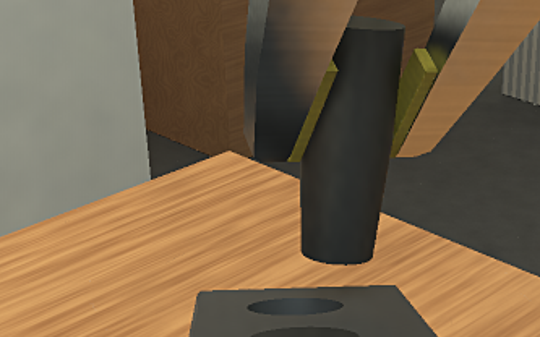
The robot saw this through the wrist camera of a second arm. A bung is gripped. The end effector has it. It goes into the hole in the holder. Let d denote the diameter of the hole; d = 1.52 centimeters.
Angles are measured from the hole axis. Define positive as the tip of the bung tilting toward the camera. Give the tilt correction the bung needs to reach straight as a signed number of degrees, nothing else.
11
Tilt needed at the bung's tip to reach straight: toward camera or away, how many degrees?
Toward, 11°
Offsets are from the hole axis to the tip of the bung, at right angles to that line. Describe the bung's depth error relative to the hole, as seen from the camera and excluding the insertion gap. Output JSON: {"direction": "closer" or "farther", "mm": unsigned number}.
{"direction": "farther", "mm": 3.1}
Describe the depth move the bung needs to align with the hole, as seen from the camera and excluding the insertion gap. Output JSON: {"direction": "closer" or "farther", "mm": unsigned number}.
{"direction": "closer", "mm": 3.1}
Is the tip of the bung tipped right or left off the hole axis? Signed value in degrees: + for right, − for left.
-5
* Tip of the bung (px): (337, 253)
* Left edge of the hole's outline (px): (247, 307)
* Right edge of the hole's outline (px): (343, 305)
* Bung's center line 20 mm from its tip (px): (346, 131)
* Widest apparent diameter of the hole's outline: 96 px
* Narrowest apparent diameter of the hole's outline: 17 px
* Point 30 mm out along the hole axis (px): (291, 115)
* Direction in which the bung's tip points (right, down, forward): [-0.10, 0.94, 0.31]
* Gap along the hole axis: 7.9 mm
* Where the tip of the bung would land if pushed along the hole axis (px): (337, 301)
